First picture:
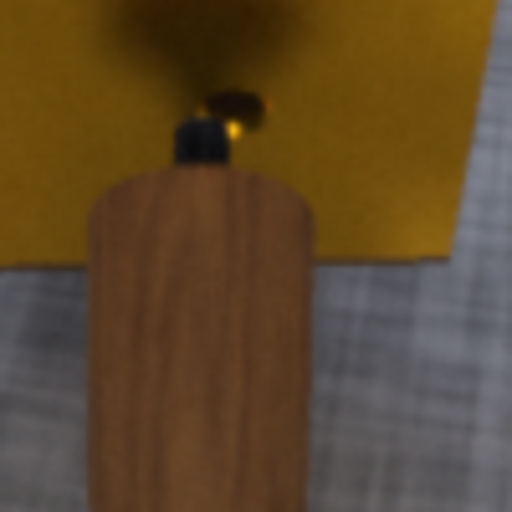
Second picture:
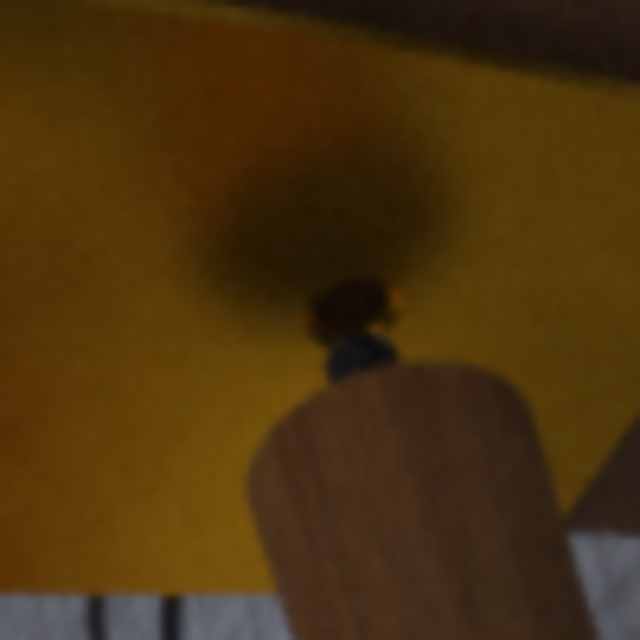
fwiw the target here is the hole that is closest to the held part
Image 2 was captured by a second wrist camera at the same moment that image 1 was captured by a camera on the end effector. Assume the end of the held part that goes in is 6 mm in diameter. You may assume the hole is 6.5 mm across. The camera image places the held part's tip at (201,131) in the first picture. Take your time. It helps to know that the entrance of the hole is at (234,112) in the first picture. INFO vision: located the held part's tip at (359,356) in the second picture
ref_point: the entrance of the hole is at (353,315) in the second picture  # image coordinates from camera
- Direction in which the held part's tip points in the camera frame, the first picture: [0.01, -0.88, 0.48]
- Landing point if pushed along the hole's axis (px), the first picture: (202,123)
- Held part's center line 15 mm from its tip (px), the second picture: (403,499)
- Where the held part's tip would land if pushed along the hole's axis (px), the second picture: (356,346)
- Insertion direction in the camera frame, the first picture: [0.01, -0.88, 0.48]
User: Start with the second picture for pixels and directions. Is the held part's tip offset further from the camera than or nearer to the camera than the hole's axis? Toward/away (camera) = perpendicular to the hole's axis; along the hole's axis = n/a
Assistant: Further
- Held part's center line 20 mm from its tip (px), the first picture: (200,305)
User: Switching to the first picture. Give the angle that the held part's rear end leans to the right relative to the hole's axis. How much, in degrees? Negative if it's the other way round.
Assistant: 0
